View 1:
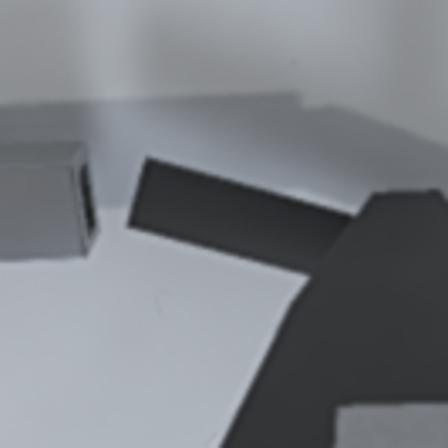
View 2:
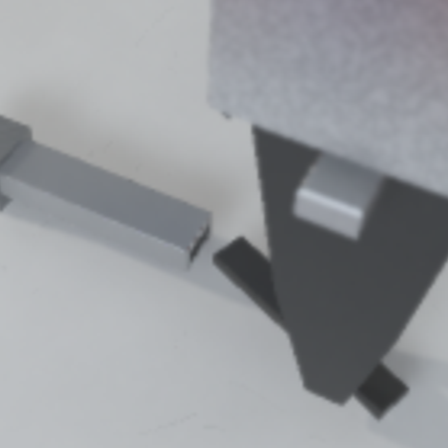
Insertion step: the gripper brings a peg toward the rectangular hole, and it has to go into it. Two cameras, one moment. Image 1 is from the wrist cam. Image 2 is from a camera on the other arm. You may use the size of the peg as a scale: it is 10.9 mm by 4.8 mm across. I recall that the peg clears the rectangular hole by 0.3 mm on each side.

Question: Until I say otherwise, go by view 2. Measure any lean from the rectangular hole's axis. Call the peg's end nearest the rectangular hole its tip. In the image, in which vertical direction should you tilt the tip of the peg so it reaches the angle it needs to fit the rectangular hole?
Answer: Down
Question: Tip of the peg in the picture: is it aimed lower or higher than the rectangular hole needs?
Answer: higher
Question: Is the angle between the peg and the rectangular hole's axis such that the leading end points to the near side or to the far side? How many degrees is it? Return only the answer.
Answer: 10 deg to the far side
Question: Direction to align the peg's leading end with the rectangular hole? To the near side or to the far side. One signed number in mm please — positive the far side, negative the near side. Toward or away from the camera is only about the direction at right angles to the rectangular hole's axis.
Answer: -0.3
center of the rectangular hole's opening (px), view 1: [87, 199]
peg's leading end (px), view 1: [135, 191]
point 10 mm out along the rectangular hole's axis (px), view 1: [149, 197]
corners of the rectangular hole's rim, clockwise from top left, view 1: [86, 159], [96, 225], [88, 240], [77, 173]
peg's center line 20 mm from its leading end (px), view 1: [258, 225]
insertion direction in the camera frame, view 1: [-1.00, 0.04, 0.04]
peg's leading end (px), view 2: [227, 249]
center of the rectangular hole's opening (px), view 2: [200, 243]
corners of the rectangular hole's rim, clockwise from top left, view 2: [209, 223], [209, 235], [190, 262], [190, 251]
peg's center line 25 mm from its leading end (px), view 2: [289, 306]
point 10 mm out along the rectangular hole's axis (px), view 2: [231, 256]
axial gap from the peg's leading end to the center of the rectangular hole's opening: 8.0 mm
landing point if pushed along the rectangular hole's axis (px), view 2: [202, 238]
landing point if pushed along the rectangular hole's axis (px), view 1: [85, 193]
